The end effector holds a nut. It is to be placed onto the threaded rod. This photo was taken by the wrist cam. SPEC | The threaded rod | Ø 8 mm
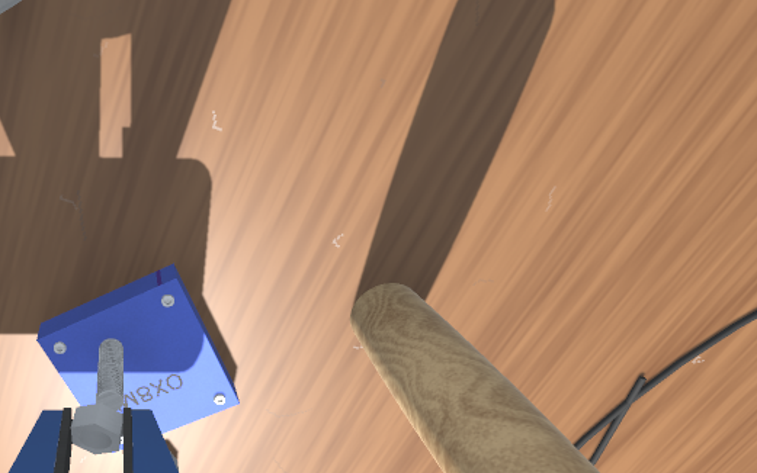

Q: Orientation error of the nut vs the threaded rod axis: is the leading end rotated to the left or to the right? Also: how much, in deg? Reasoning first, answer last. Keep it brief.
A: Leading end at (100, 418)
10 mm back along its center line: (92, 450)
If it were straight, that would be at (98, 443)
The difference has a component of 6.2 px to the left
At about 3.93 px/mm, that's 6.2 / 3.93 = 1.6 mm
Its tail end leans asin(1.6 / 10) = 9° that way, so its leading end points to the right
Final answer: 9° right
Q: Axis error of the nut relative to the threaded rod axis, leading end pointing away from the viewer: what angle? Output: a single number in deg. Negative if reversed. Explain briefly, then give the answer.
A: Leading end at (100, 418)
10 mm back along its center line: (92, 450)
If it were straight, that would be at (98, 443)
The difference has a component of 8.6 px away from the viewer
At about 3.01 px/mm, that's 8.6 / 3.01 = 2.9 mm
Its tail end leans asin(2.9 / 10) = 17° that way, so its leading end points toward the viewer
Final answer: -17
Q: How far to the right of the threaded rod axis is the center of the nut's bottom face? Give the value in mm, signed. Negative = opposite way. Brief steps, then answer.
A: Leading end at (100, 418), threaded rod at (109, 402)
Gap along the axis ≈ 7.5 mm
Pushed straight on, it lands at (101, 401)
Its miss has a component of 8.7 px to the left
Scale that way ≈ 3.58 px/mm
Offset = 8.7 / 3.58 = 2.4 mm
Final answer: -2.4
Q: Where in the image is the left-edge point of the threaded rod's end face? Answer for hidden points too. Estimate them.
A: (96, 401)
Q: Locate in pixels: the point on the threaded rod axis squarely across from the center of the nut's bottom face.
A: (109, 419)
